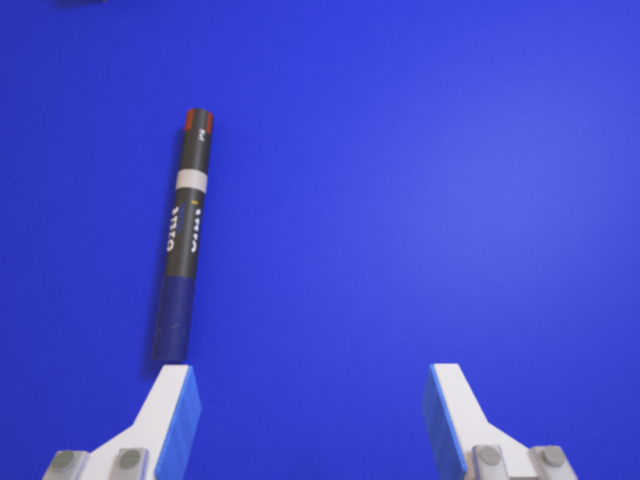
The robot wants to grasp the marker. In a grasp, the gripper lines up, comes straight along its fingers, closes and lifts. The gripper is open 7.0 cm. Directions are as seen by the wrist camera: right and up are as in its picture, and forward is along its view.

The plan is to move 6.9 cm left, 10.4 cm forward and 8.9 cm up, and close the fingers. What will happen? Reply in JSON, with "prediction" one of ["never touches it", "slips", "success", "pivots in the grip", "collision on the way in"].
{"prediction": "success"}

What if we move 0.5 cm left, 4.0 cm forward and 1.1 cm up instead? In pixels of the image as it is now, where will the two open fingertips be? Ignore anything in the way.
[215, 326] and [388, 325]

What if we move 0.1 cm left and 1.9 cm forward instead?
[211, 368] and [409, 367]

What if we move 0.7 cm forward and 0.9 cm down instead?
[203, 408] and [419, 406]

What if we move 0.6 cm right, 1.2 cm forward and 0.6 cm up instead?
[226, 355] and [433, 354]
